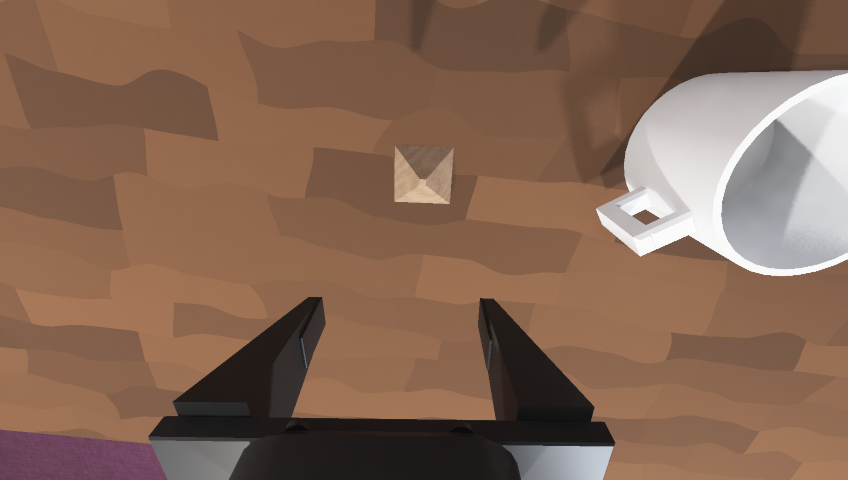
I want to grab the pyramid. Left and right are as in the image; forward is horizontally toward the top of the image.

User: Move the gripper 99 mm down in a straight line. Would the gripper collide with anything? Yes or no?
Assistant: No
